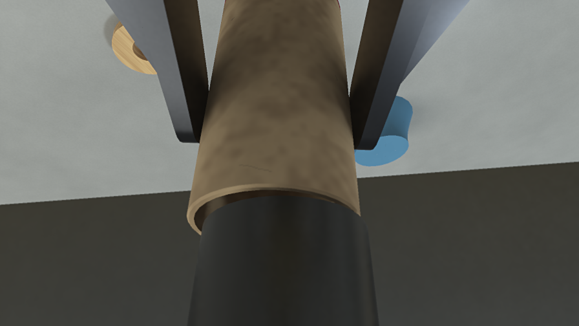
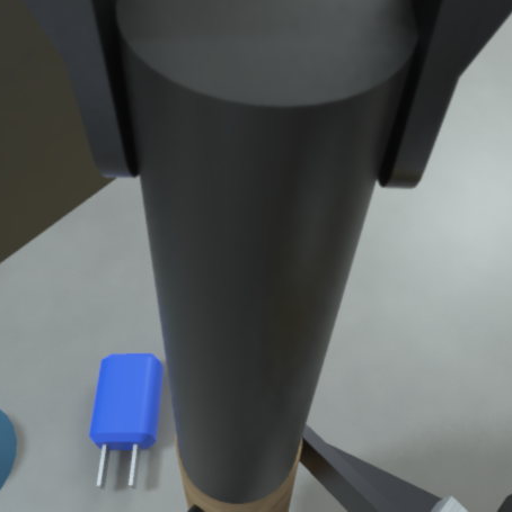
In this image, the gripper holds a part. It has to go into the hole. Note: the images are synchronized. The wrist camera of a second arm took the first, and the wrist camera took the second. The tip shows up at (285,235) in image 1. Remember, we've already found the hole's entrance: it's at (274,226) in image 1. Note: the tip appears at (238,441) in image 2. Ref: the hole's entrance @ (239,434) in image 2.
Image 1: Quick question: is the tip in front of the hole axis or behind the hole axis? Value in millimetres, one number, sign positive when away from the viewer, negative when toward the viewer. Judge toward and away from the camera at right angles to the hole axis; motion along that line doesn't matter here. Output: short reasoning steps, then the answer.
Image 1: tip at (285,235), hole at (274,226)
Image 2: tip at (238,441), hole at (239,434)
Let g be the gap along the axis, d the offset away from image 1's camera, and s the offset to the right in image 1
s ≈ 2.1 mm
In image 1 it looks 1.5 mm out along the axis: 0.93 g + 0.37 d - 0.01 s = 1.5
In image 2 it looks -0.1 mm across the axis (right is positive): -0.72 d - 0.7 s = -0.1
Solving: g = 2.4 mm, d = -1.9 mm
Answer: -1.9
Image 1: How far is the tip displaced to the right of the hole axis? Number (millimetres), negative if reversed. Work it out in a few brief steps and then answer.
Tip at (285,235), hole at (274,226)
Gap along the axis ≈ 2.4 mm
Pushed straight in, it lands at (285,223)
Its miss has a component of 11.2 px to the right
Scale that way ≈ 5.28 px/mm
Offset = 11.2 / 5.28 = 2.1 mm
Answer: 2.1
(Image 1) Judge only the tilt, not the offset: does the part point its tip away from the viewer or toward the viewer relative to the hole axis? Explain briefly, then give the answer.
If it were straight, the part would be seen about 69° from end-on
It's seen about 67° from end-on
Its tail end leans 69 - 67 = 2° toward the viewer, so its tip points away from the viewer
Answer: Away
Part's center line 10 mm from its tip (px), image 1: (284,291)
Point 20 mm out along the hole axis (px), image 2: (239,401)
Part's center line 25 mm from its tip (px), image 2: (241,401)
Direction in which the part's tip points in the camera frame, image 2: [-0.08, 0.62, 0.78]
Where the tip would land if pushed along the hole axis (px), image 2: (238,445)
